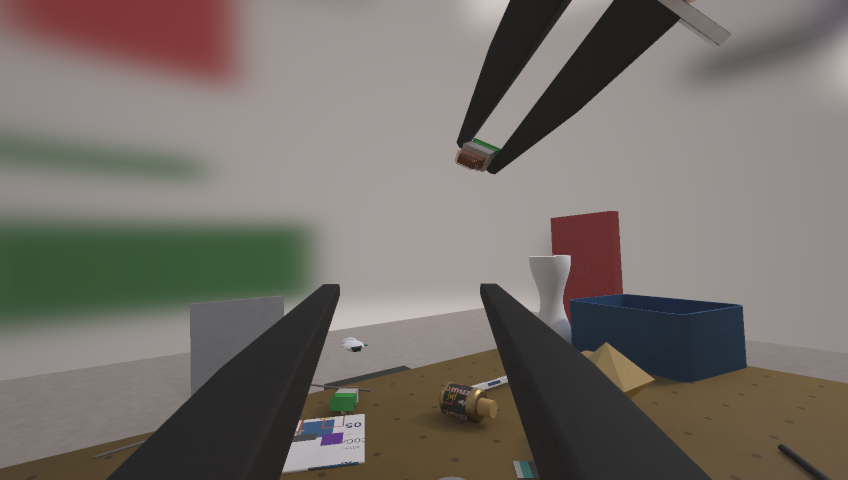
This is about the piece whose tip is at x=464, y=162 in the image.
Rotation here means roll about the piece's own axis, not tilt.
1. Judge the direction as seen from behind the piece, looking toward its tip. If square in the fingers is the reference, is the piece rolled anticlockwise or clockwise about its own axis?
Clockwise

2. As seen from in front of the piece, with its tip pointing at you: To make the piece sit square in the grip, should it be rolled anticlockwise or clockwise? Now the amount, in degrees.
Clockwise, 16°

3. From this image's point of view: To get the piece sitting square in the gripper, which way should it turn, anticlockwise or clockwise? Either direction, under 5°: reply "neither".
Clockwise
